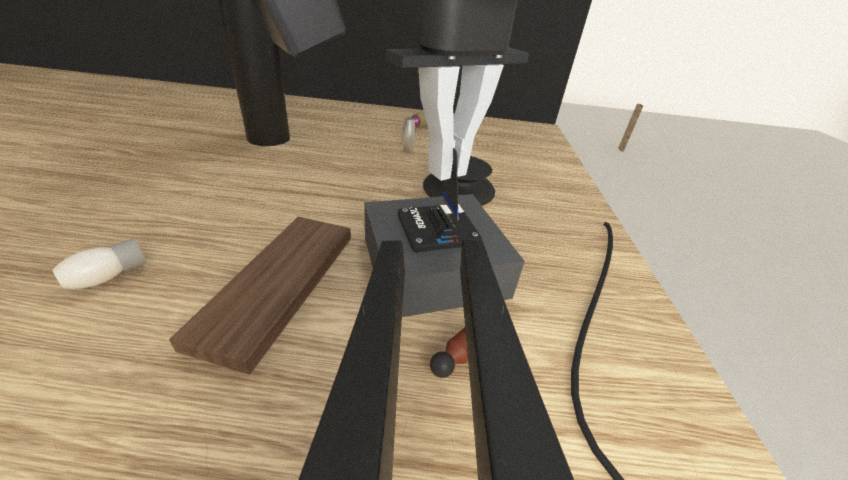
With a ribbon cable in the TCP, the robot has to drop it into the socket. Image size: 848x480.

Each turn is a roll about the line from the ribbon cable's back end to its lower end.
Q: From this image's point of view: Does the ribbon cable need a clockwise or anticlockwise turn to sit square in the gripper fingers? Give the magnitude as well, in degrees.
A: 14.1 deg anticlockwise
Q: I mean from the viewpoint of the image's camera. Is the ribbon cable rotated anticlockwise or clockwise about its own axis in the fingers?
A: Clockwise
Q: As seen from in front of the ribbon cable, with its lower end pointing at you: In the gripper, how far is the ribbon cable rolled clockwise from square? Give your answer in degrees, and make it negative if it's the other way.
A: -14.1
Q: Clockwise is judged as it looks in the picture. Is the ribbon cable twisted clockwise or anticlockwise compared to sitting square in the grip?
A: Clockwise
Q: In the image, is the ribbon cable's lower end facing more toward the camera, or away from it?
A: Away
